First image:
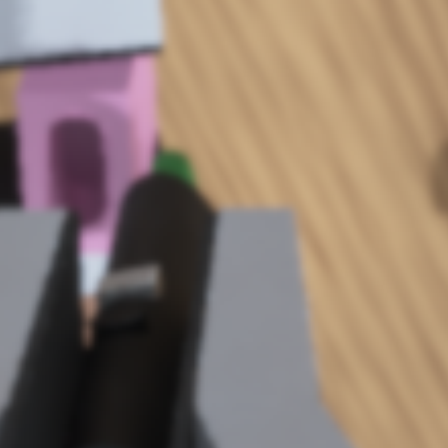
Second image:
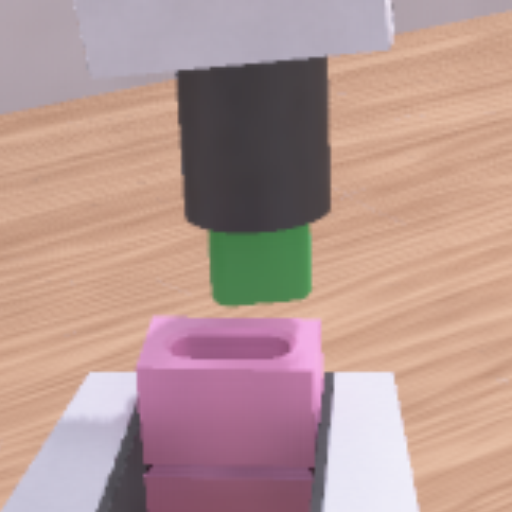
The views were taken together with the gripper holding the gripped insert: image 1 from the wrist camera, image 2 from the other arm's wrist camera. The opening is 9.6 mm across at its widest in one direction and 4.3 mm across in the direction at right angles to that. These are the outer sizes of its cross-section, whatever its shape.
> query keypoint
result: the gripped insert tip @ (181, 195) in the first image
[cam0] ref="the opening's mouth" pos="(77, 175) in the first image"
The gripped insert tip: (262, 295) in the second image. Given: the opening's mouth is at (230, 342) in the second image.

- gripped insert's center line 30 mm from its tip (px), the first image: (143, 401)
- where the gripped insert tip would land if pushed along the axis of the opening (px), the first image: (181, 194)
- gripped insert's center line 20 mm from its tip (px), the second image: (252, 71)
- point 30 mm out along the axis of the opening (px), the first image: (31, 378)
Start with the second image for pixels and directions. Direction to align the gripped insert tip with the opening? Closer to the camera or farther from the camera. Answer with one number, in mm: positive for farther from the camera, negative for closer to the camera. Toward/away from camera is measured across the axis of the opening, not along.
-7.6
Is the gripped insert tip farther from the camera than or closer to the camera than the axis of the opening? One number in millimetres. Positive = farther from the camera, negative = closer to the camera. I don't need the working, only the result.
7.6
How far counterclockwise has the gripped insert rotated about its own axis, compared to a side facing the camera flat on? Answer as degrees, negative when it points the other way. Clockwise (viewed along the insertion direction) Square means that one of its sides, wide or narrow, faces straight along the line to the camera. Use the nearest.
5.3
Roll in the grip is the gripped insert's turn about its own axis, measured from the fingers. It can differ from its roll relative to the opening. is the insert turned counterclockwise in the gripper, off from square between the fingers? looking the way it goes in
yes
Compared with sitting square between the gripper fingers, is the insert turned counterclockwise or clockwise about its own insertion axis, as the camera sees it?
Counterclockwise
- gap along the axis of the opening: 0.2 mm
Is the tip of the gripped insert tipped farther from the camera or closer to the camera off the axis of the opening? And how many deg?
farther, 1.3°
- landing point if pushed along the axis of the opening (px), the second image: (262, 297)
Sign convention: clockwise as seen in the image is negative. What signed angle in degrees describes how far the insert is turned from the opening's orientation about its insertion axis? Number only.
12.5
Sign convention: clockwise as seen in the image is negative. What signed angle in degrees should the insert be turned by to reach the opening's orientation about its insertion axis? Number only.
-12.5
